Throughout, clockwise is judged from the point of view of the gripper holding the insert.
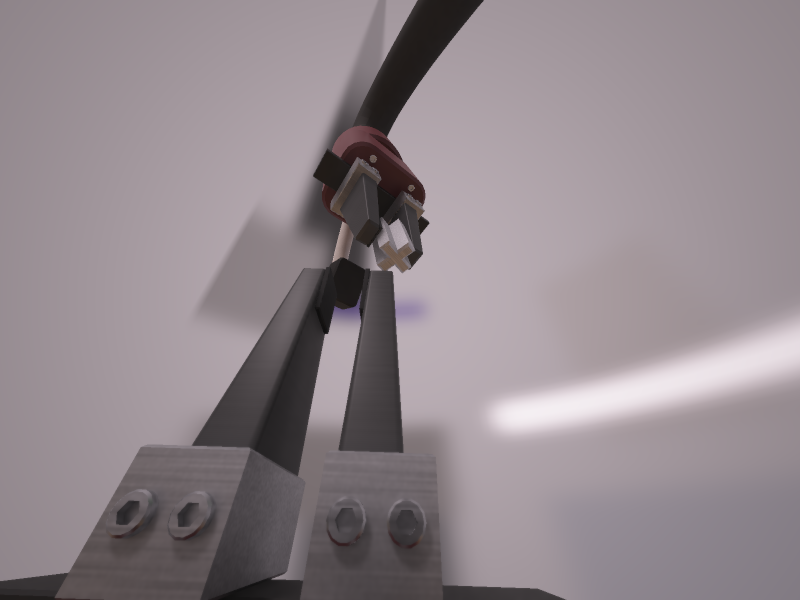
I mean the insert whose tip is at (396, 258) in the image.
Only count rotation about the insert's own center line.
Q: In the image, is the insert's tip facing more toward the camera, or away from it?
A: toward
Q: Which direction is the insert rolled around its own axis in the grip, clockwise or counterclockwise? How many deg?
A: counterclockwise, 18 deg
